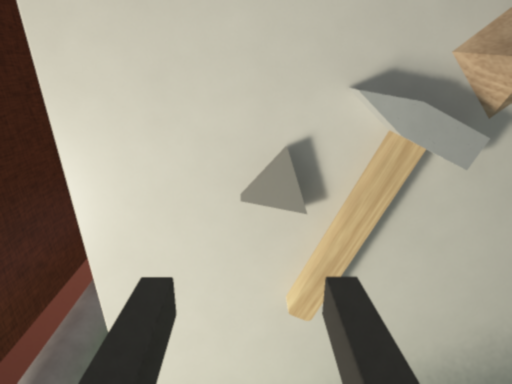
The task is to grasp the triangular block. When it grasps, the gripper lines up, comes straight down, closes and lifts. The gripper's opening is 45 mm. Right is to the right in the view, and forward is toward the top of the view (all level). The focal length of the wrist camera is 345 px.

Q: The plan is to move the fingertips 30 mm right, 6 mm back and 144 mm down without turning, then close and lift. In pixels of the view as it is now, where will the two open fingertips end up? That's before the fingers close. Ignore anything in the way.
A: (260, 172) and (324, 173)

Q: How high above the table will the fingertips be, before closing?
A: 21 mm

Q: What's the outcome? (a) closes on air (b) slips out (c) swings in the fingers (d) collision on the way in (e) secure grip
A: a

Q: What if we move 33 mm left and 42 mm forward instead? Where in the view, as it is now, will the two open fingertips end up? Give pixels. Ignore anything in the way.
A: (31, 163) and (206, 164)

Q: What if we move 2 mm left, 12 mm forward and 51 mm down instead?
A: (191, 197) and (296, 197)

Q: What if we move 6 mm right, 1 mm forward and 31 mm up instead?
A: (172, 383) and (378, 382)

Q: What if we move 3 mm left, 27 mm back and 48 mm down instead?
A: (193, 278) and (291, 278)
